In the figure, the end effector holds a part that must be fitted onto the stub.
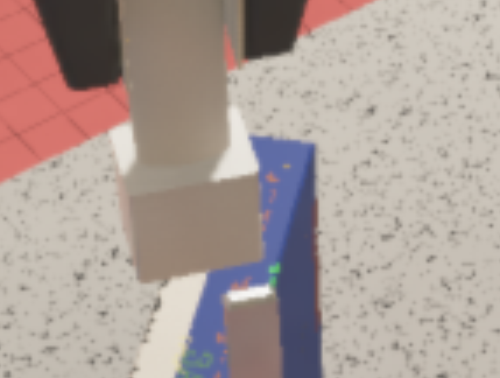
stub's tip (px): [249, 293]
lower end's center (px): [192, 240]
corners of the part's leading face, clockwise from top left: [120, 219], [243, 196], [265, 262], [139, 286]
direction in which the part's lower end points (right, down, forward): [0.01, 0.60, 0.80]
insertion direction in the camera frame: [0.01, 0.60, 0.80]
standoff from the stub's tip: 8 mm
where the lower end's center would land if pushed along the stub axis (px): [196, 287]
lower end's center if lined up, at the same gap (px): [246, 246]
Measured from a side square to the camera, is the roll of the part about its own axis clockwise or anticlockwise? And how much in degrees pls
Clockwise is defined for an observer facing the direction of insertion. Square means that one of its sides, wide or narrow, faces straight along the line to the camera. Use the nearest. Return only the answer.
anticlockwise, 8°
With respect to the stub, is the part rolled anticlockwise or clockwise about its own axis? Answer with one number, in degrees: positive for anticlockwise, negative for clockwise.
0
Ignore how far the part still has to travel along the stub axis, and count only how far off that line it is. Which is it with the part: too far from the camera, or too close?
Too far from the camera, 2 mm.
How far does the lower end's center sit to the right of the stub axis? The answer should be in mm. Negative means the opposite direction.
-7
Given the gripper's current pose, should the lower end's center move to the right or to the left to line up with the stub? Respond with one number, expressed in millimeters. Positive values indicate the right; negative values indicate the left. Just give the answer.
7
